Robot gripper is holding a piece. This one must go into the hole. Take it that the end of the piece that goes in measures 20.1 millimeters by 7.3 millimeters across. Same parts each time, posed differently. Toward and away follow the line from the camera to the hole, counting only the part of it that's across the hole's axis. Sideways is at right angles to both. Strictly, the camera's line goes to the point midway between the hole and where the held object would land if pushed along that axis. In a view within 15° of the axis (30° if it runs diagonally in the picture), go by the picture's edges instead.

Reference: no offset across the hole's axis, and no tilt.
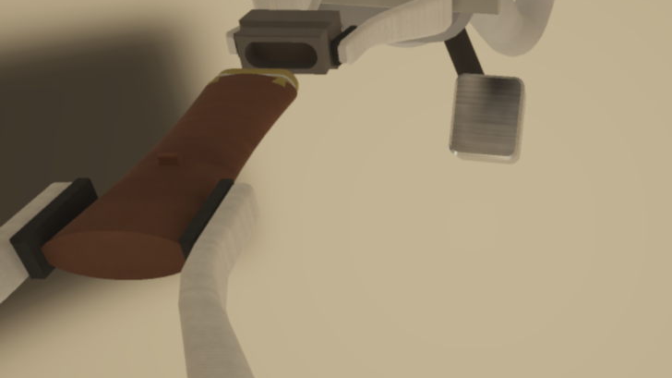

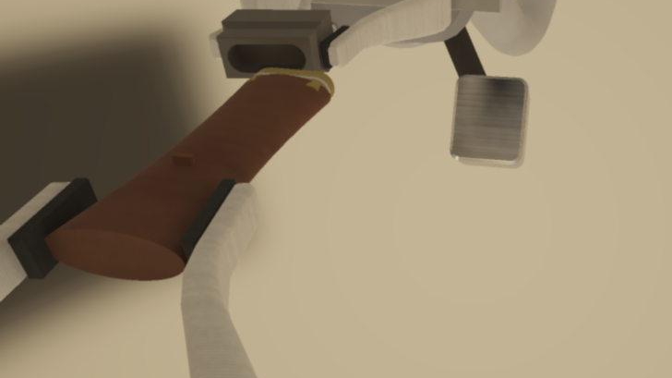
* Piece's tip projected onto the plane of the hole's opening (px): x=306, y=69

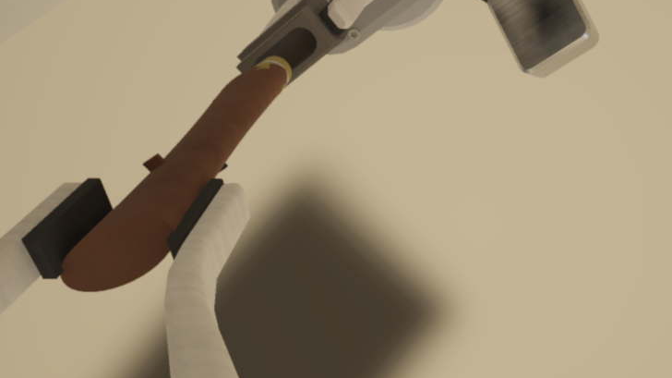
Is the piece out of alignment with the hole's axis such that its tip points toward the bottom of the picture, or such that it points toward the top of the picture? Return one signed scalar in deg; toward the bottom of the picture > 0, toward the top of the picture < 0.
-3
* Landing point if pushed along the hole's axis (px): x=266, y=72

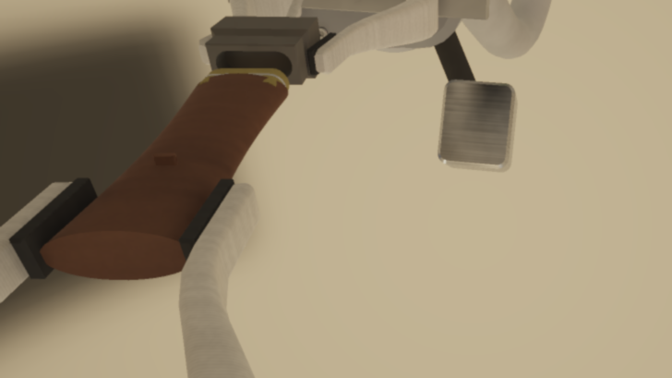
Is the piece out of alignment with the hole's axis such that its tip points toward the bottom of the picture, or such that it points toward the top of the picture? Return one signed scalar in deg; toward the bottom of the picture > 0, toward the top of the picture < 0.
0
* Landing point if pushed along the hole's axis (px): x=263, y=65

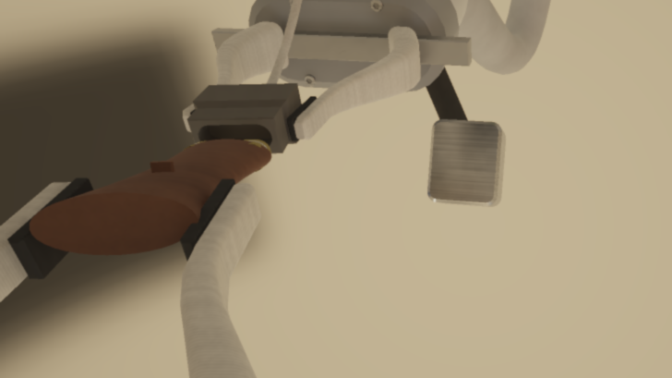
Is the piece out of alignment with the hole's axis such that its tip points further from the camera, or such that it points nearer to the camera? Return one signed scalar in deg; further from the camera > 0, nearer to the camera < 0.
+20
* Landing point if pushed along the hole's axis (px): x=244, y=137

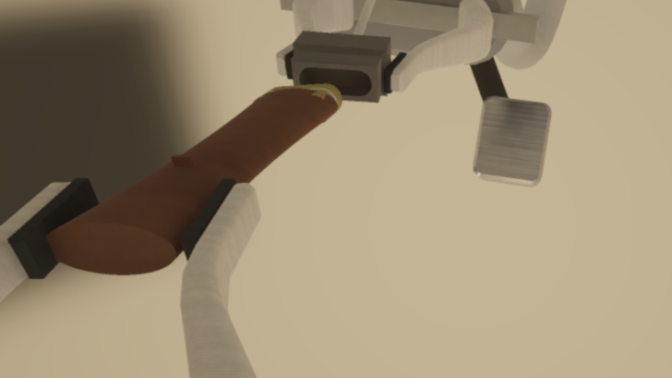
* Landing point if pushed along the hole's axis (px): x=319, y=75

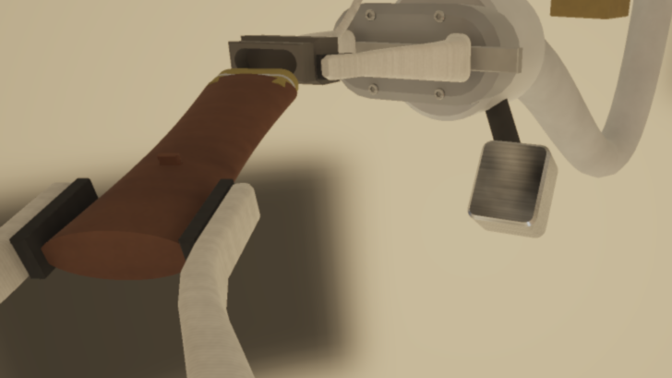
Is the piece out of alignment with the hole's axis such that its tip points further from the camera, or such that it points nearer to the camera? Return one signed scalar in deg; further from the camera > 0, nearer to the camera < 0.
+11
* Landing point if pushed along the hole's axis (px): x=308, y=73
